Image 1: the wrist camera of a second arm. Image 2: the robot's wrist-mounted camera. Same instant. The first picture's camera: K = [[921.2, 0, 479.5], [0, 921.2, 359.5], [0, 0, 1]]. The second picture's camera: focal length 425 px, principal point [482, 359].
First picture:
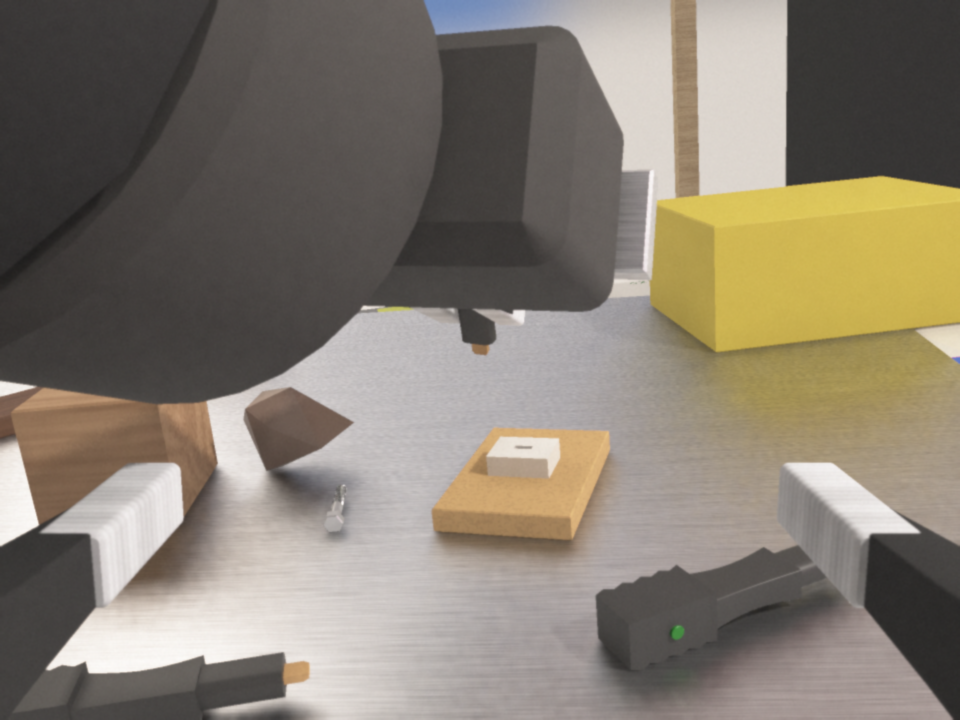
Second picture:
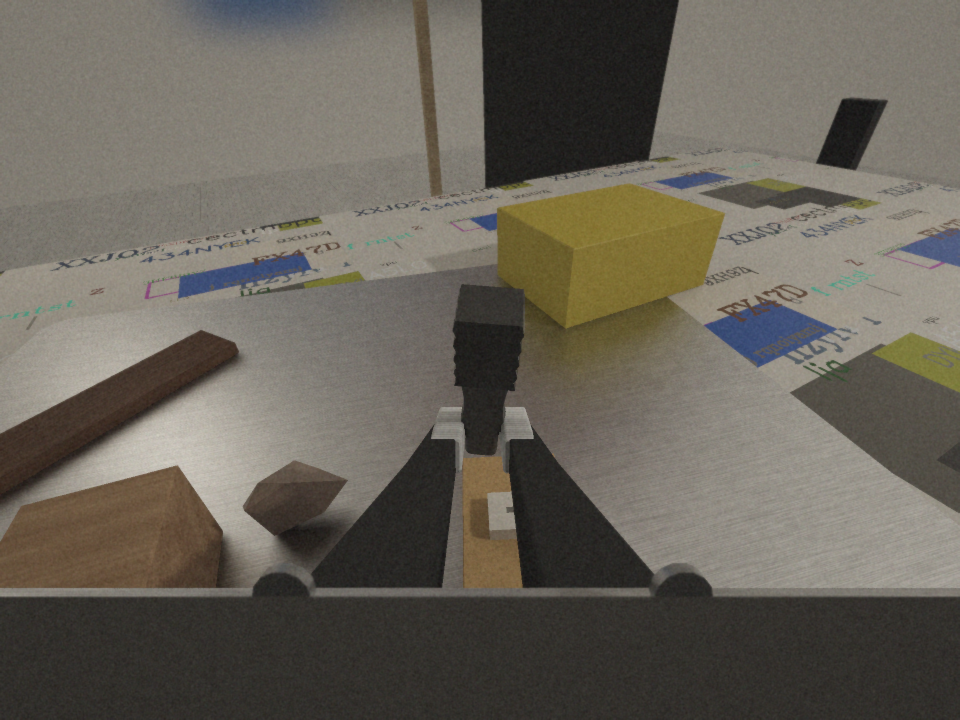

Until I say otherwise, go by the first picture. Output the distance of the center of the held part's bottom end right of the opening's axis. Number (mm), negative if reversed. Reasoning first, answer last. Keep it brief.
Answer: Leading end at [481, 353], opening at [523, 447]
Gap along the axis ≈ 25.6 mm
Pushed straight in, it lands at [489, 443]
Its miss has a component of 33.2 px left
Scale that way ≈ 3.7 px/mm
Offset = 33.2 / 3.7 = 9.0 mm
Final answer: -9.0

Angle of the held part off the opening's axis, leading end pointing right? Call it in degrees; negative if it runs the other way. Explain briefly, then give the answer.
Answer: Leading end at [481, 353]
10 mm back along its center line: [477, 321]
If it were straight, that would be at [478, 317]
The difference has a component of 1.2 px left
At about 3.84 px/mm, that's 1.2 / 3.84 = 0.3 mm
Its top leans asin(0.3 / 10) = 2° that way, so its leading end points right
Final answer: 2

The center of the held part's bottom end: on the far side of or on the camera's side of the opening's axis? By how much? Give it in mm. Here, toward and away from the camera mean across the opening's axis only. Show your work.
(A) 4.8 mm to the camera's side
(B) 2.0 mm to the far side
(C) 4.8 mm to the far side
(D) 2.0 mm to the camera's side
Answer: The first picture: leading end at [481, 353], opening at [523, 447]
The second picture: leading end at [480, 453], opening at [514, 509]
Let g be the gap along the axis, d the offset away from the first picture's camera, and s the offset to the right in the first picture
s ≈ -9.0 mm
In the first picture it looks 25.5 mm out along the axis: 0.92 g + 0.38 d + 0.01 s = 25.5
In the second picture it looks 14.9 mm out along the axis: 0.56 g + 0.75 d + 0.35 s = 14.9
Solving: g = 25.8 mm, d = 4.8 mm
Final answer: C

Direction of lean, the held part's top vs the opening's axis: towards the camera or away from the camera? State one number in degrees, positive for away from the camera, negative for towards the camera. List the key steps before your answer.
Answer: If it were straight, the held part would be seen about 74° from end-on
It's seen about 58° from end-on
Its top leans 74 - 58 = 16° towards the camera, so its leading end points away from the camera
Final answer: -16
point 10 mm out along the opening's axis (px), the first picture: [520, 412]
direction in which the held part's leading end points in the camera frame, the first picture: [0.11, 0.84, 0.53]
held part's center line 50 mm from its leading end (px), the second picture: [488, 340]
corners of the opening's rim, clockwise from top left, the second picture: [506, 507], [521, 506], [522, 512], [506, 512]
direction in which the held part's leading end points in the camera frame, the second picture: [-0.03, 0.62, 0.78]
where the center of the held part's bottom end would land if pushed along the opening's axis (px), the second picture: [482, 506]
